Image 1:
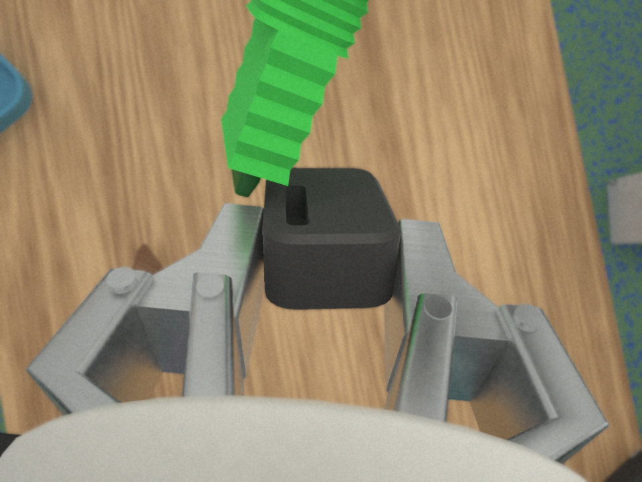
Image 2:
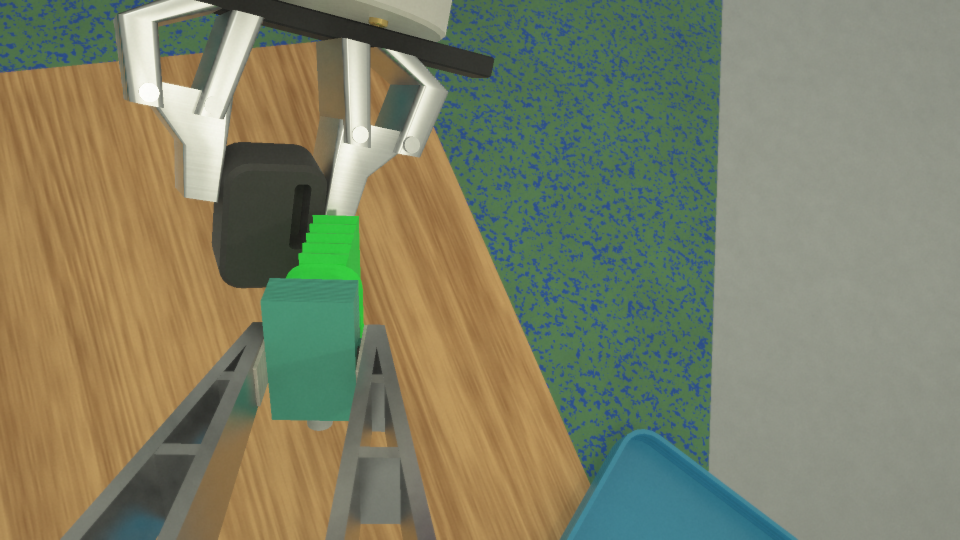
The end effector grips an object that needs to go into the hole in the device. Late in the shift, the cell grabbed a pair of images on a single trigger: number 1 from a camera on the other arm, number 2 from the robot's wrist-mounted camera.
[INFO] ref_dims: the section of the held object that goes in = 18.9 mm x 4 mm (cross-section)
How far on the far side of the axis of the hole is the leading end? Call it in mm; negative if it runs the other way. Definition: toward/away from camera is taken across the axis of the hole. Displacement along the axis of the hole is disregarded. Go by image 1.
10.0

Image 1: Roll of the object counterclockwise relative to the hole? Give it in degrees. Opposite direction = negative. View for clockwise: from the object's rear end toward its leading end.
9
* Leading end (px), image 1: [239, 181]
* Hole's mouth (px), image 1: [296, 203]
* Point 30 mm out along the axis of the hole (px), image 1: [297, 46]
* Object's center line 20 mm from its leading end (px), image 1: [271, 95]
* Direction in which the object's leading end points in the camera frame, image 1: [-0.39, 0.82, 0.42]
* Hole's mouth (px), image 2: [300, 217]
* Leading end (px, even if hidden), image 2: [341, 250]
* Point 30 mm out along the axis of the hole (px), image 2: [327, 273]
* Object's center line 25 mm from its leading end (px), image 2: [329, 295]
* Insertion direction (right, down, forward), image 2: [-0.38, -0.50, 0.78]
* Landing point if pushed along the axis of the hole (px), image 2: [340, 248]
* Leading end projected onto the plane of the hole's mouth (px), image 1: [239, 185]
